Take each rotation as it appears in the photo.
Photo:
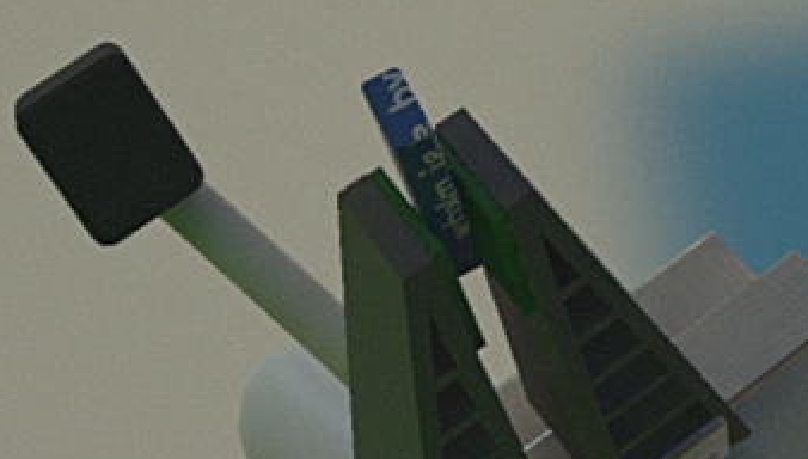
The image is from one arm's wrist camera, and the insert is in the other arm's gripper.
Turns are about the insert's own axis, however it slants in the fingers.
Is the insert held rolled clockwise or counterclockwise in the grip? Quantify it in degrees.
Clockwise, 9°
